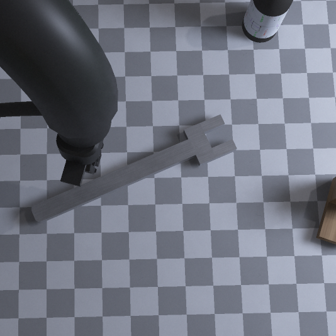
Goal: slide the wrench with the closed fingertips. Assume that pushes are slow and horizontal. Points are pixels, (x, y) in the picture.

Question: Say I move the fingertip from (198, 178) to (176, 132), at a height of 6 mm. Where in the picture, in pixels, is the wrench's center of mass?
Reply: (141, 169)

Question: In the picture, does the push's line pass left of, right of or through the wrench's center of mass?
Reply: Right of it

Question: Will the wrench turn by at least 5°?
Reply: Yes.
